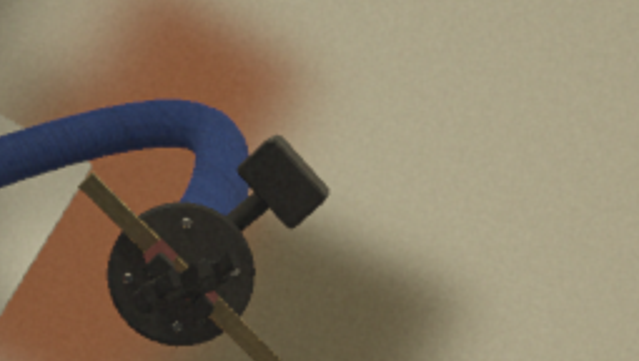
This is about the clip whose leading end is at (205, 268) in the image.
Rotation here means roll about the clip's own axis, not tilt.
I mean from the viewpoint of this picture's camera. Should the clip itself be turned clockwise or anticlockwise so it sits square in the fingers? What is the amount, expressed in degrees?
25.0 degrees anticlockwise
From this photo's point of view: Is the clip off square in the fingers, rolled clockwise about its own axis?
Yes
